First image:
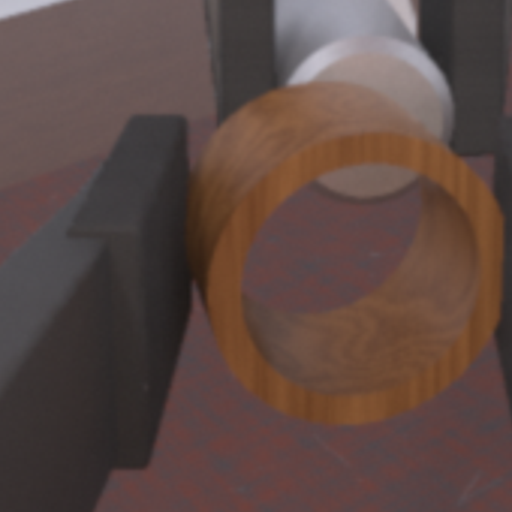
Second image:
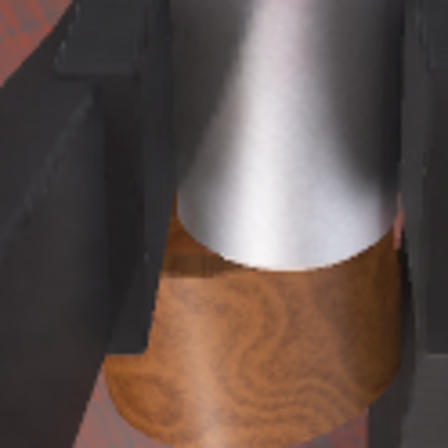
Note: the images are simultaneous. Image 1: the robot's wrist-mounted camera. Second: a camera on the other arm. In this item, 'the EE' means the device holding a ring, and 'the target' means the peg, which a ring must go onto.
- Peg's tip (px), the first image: [368, 125]
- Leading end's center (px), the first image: [317, 212]
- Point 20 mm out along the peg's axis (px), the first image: [394, 182]
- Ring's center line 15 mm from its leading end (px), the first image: [349, 260]
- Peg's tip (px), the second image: [287, 215]
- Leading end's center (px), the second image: [227, 181]
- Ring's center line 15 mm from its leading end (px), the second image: [248, 301]
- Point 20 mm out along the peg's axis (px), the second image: [288, 384]
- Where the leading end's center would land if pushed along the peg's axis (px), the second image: [226, 161]
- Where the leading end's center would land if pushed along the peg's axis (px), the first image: [315, 205]
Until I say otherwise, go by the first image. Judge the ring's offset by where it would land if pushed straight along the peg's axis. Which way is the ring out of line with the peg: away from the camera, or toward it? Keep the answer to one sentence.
It is out of line away from the camera.
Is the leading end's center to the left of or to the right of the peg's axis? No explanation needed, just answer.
Left
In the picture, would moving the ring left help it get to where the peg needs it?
No
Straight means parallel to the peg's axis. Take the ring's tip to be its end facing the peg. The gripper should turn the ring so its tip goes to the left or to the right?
So the tip goes to the right.
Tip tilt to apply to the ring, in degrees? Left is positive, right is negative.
-7°
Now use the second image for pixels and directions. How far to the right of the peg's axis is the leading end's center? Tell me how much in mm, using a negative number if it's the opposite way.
-6.0
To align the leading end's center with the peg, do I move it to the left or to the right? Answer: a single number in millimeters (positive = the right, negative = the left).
6.0
